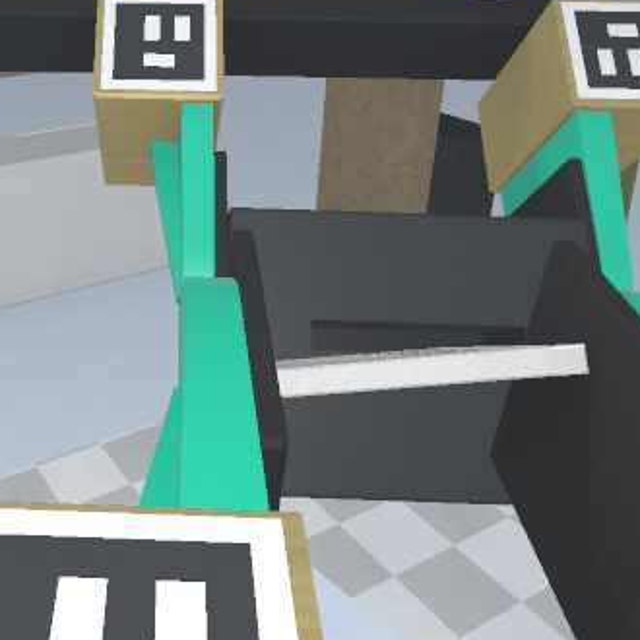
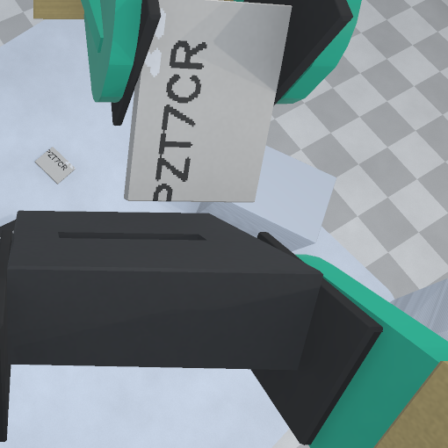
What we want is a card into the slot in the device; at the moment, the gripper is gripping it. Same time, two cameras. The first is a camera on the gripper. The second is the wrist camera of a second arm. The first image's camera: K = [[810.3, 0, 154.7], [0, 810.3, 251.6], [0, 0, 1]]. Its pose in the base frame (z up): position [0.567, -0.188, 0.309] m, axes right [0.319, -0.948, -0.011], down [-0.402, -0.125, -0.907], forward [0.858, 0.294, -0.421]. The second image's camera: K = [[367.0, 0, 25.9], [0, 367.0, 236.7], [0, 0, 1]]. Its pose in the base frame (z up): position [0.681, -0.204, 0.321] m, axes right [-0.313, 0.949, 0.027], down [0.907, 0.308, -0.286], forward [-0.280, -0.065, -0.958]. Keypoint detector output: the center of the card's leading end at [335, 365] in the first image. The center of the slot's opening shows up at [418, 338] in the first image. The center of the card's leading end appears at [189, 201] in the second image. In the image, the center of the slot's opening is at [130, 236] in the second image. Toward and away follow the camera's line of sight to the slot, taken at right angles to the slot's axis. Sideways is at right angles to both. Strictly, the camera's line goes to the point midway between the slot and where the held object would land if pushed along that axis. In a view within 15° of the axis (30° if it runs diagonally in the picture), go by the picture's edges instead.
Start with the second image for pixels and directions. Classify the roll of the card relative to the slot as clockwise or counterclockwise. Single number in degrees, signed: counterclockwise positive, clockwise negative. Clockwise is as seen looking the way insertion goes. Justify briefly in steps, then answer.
Across its leading end, its midline runs from [125, 200] to [250, 201]
Matched to the slot, that would run from [123, 198] to [255, 203]
So it's rolled about 7° counterclockwise
So: 7

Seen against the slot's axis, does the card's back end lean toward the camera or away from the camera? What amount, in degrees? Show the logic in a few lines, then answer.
Leading end at [189, 201]
30 mm back along its center line: [216, 16]
If it were straight, that would be at [216, 14]
The difference has a component of 2.2 px away from the camera
At about 1.78 px/mm, that's 2.2 / 1.78 = 1.2 mm
Its back end leans asin(1.2 / 30) = 2° that way, so its leading end points toward the camera
So: 2 degrees away

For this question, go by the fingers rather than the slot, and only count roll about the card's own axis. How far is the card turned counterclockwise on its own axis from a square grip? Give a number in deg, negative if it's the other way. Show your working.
Across its leading end, its midline runs from [125, 200] to [250, 201]
Square in the fingers, that would run from [123, 198] to [255, 203]
So it's rolled about 7° counterclockwise
So: 7

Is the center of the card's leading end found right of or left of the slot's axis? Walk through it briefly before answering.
Leading end at [189, 201], slot at [130, 236]
Gap along the axis ≈ 5.7 mm
Pushed straight in, it lands at [184, 231]
Its miss has a component of 53.3 px right
Scale that way ≈ 5.81 px/mm
Offset = 53.3 / 5.81 = 9.2 mm
So: Right

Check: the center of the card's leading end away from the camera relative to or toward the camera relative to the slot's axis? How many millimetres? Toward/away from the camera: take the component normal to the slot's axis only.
7.2 mm away

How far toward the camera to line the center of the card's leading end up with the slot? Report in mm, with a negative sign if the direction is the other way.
7.2

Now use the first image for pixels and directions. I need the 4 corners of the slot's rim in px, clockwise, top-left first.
[311, 319], [525, 326], [526, 357], [311, 350]

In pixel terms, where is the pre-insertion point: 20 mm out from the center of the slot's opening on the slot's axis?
[485, 327]

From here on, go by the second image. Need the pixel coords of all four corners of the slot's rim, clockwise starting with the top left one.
[57, 232], [198, 234], [207, 240], [59, 238]

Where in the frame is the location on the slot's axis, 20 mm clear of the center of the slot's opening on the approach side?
[142, 117]

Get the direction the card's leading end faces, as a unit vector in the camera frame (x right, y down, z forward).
[-0.03, 0.96, 0.27]

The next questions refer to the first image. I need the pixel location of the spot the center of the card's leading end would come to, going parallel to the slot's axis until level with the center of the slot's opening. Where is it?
[325, 366]

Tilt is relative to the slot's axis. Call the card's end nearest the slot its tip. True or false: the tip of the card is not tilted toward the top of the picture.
False

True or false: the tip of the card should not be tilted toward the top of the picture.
True

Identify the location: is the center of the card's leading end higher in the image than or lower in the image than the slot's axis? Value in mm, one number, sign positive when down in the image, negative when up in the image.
3.3

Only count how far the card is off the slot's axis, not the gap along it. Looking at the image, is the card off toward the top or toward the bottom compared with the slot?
It's off toward the bottom of the image.
